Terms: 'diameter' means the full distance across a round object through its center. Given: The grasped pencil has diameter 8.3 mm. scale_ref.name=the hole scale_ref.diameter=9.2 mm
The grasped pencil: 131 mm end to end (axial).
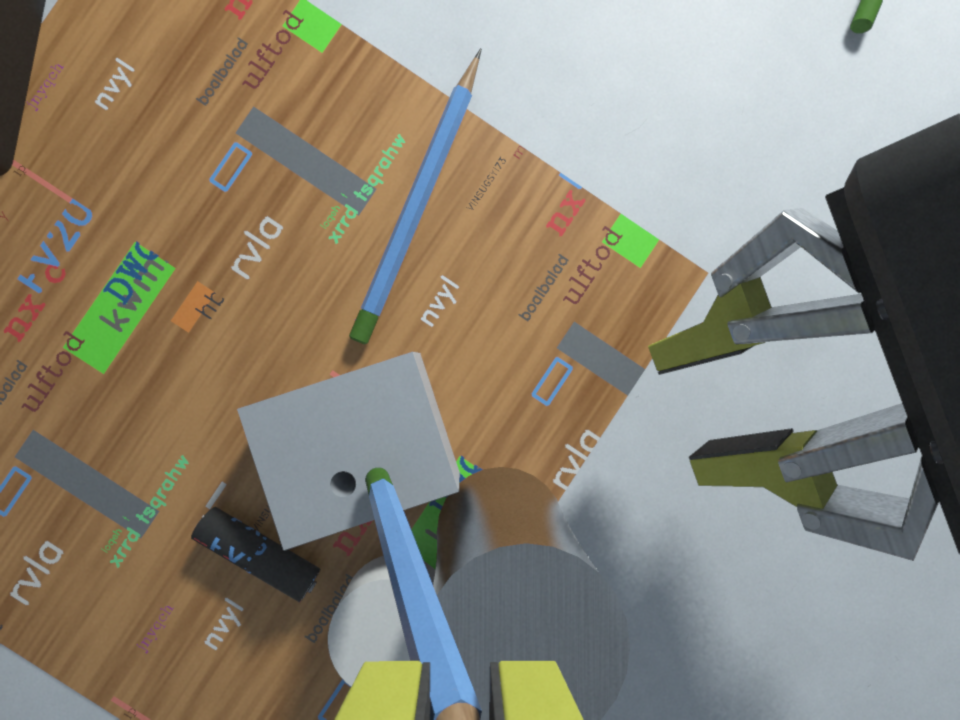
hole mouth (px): [343, 484]
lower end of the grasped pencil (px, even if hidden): [377, 478]
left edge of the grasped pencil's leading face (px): [367, 478]
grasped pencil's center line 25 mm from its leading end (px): [385, 505]
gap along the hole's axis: 5 mm
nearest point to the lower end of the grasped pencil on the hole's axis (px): [340, 487]
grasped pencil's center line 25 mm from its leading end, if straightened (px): [363, 496]
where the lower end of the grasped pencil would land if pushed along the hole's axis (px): [379, 475]
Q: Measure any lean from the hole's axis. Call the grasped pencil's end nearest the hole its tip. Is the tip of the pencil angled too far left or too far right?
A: Too far left
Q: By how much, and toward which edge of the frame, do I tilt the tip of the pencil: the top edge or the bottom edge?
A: 7° toward the bottom edge
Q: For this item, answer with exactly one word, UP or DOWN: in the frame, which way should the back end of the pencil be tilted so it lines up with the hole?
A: UP
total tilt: 17°
